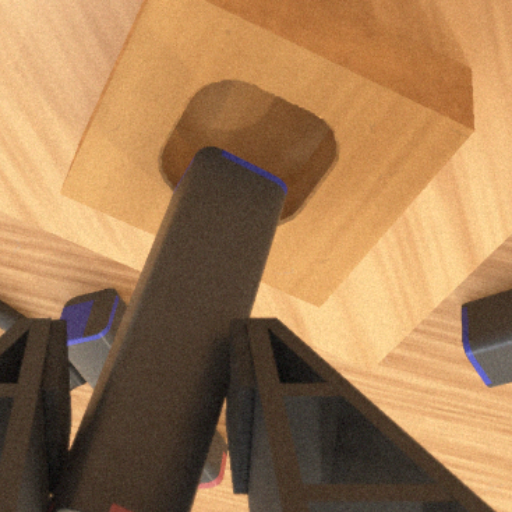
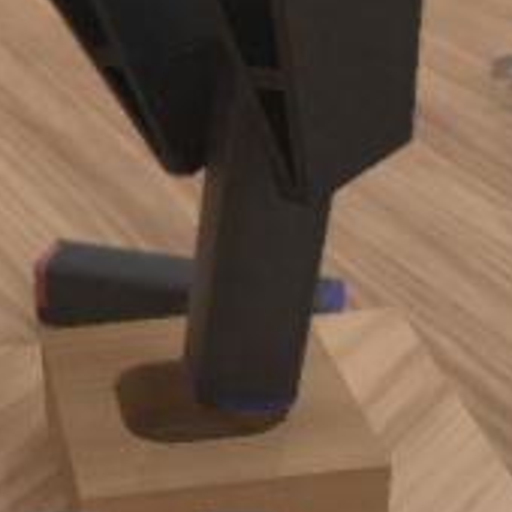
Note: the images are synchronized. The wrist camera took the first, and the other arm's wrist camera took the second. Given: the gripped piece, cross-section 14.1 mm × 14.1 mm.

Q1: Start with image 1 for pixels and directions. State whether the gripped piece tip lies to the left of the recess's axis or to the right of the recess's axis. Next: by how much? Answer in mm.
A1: 1.4 mm left
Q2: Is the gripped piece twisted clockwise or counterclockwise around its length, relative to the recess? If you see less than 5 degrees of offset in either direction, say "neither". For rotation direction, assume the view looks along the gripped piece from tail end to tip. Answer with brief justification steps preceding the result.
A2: Across its tip, its midline runs from [185, 171] to [272, 214]
Matched to the recess, that would run from [185, 170] to [272, 214]
So it's rolled about 1° counterclockwise
Answer: neither
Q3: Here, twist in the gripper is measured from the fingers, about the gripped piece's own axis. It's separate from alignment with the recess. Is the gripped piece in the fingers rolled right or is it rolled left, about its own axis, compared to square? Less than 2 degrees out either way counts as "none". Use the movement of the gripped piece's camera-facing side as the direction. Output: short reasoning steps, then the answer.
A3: Across its tip, its midline runs from [185, 171] to [272, 214]
Square in the fingers, that would run from [181, 183] to [277, 202]
So it's rolled about 21° right
Answer: right
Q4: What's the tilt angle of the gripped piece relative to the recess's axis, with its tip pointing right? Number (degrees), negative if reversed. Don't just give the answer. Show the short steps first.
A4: Tip at [229, 192]
50 mm back along its center line: [124, 489]
If it were straight, that would be at [168, 484]
The difference has a component of 43.1 px left
At about 8.94 px/mm, that's 43.1 / 8.94 = 4.8 mm
Its tail end leans asin(4.8 / 50) = 6° that way, so its tip points right
Answer: 6
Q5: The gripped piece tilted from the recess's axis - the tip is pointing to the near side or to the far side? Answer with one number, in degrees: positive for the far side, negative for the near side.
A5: -4
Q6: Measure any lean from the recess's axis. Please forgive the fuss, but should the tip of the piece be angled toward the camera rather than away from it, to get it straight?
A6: No
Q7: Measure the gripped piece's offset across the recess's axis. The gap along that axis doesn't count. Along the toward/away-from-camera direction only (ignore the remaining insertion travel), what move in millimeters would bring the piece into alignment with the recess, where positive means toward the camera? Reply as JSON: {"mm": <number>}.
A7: {"mm": 5.5}
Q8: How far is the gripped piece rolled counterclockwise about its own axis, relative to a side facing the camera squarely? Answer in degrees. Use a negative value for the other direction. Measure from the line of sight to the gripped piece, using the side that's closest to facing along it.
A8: -10
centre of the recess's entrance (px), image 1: [246, 158]
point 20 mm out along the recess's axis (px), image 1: [226, 256]
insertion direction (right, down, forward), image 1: [0.20, -0.74, 0.65]
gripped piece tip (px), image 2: [238, 381]
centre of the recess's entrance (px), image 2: [198, 396]
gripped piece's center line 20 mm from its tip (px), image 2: [258, 249]
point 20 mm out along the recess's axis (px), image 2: [198, 261]
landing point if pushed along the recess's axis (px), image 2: [238, 391]
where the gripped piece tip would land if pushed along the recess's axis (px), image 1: [230, 186]
